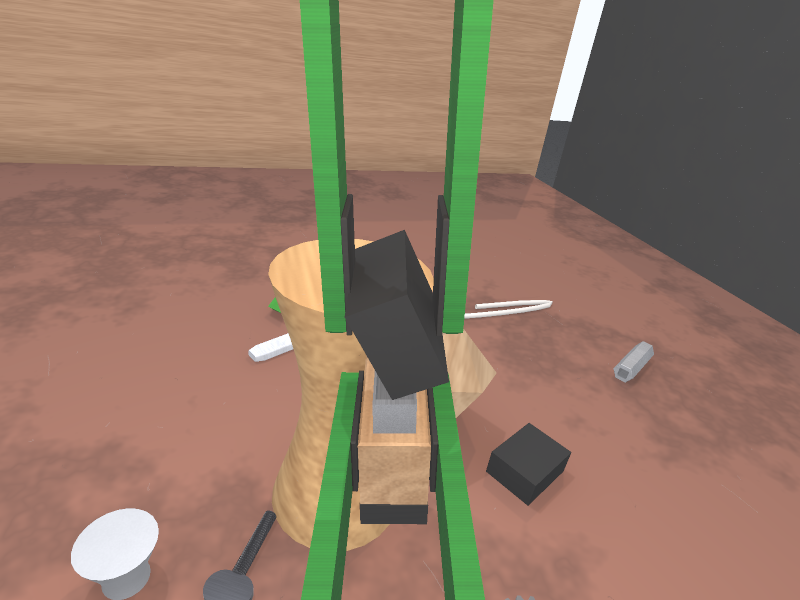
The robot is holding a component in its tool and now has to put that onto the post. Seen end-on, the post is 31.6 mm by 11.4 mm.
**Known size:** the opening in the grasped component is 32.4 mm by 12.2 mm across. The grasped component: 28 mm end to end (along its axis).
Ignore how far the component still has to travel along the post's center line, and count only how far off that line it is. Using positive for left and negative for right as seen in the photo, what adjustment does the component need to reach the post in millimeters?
+6.4 mm
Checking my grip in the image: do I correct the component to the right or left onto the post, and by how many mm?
Left, 6.4 mm
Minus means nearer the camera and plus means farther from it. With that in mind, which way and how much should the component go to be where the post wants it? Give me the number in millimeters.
-1.3 mm
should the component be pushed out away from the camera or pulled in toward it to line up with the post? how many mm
pulled in toward the camera, 1.3 mm
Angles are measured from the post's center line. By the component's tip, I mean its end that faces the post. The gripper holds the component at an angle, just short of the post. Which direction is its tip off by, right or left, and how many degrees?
Right, 23.3 degrees
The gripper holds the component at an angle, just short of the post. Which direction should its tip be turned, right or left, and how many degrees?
Left, 23.3 degrees
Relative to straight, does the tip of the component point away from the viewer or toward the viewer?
away
